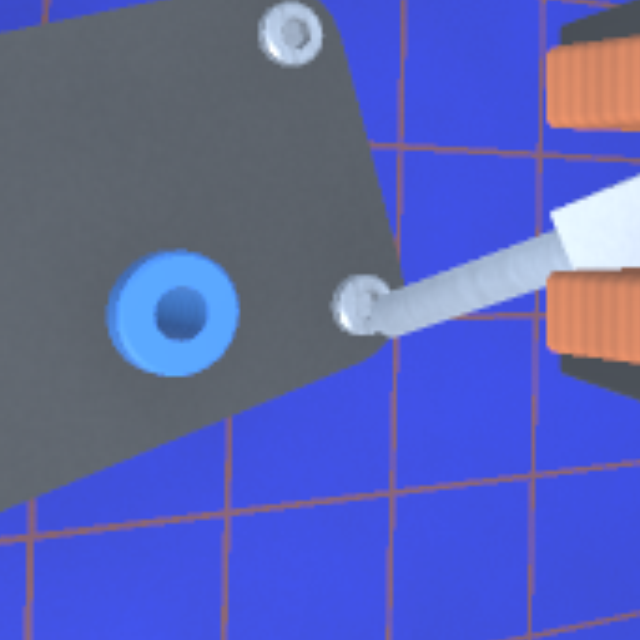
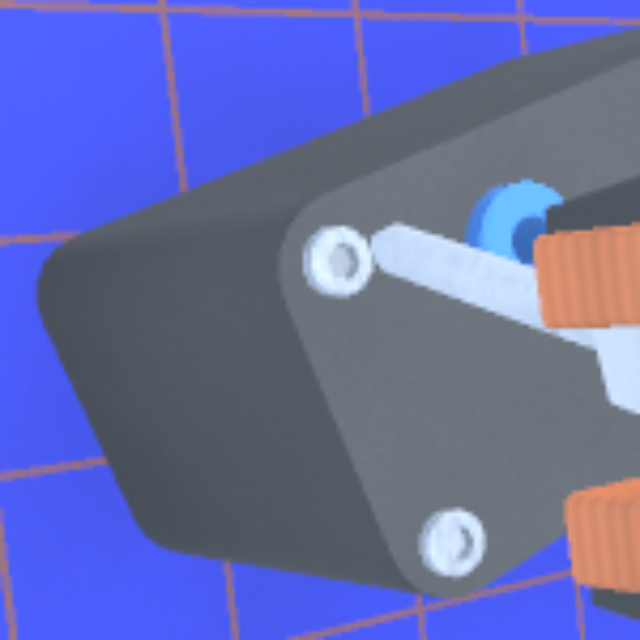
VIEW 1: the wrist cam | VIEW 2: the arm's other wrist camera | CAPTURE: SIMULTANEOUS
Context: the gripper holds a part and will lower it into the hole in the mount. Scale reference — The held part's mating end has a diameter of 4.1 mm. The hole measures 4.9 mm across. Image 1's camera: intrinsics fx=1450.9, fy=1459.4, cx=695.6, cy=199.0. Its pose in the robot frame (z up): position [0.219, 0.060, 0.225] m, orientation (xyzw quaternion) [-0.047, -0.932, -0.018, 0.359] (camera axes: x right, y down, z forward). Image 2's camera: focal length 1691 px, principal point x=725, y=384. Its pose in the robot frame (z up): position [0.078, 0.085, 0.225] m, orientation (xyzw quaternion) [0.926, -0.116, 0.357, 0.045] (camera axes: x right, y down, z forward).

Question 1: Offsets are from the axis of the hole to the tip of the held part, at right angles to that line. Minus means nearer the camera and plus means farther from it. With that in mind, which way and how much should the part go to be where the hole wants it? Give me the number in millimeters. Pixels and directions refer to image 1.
-17.5 mm
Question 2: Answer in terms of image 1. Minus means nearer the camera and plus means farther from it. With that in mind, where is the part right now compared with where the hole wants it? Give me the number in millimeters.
+17.5 mm
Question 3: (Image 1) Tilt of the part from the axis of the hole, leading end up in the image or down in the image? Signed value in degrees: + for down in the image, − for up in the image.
14
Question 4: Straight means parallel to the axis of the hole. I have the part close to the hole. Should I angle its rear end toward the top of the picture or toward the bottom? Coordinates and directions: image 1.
Bottom
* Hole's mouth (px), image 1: x=181, y=313
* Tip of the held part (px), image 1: x=377, y=320
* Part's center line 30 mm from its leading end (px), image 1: x=570, y=251
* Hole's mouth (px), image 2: x=534, y=242
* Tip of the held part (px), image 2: x=381, y=243
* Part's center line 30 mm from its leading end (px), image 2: x=605, y=322
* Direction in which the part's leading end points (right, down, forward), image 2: [-0.66, -0.24, 0.71]
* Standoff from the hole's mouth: 3.1 mm
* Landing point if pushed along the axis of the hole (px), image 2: x=361, y=246
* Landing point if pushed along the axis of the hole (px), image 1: x=361, y=318
